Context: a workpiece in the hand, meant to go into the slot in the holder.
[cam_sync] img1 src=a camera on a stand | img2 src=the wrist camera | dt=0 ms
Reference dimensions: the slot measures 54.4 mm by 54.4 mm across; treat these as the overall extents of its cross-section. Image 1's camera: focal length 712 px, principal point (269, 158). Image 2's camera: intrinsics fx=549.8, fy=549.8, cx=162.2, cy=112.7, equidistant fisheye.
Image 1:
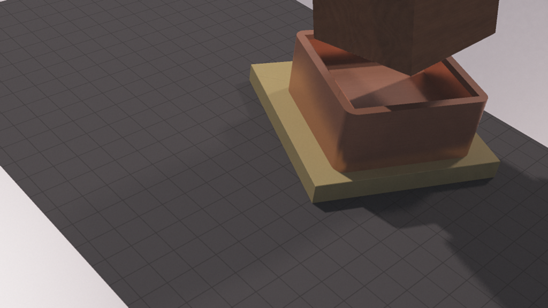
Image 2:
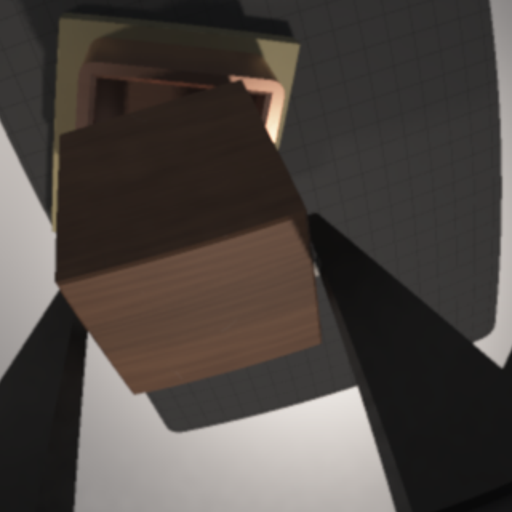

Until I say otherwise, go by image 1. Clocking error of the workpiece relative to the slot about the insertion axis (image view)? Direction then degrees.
CCW 23 deg
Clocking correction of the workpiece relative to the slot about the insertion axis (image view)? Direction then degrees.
CW 23 deg
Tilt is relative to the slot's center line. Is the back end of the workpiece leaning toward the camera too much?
No
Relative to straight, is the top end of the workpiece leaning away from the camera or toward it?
It leans 4 degrees away from the camera.
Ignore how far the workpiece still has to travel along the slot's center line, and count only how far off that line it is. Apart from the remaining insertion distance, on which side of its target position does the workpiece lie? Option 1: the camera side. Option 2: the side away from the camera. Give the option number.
1
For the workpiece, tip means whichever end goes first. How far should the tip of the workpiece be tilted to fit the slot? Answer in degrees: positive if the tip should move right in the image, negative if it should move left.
-11°
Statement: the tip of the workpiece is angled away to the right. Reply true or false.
true
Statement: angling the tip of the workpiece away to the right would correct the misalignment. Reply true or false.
false
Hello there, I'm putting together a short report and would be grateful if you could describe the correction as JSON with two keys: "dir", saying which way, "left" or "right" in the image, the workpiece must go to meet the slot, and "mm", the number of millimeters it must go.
{"dir": "left", "mm": 3.2}
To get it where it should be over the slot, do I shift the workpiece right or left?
left
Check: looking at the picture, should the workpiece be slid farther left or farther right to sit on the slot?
Farther left
